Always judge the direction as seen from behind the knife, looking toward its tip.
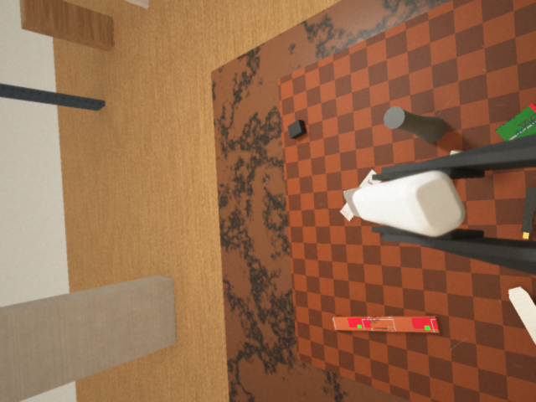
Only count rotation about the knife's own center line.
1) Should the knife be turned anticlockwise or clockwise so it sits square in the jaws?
clockwise

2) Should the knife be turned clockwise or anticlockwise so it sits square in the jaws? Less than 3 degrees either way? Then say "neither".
clockwise
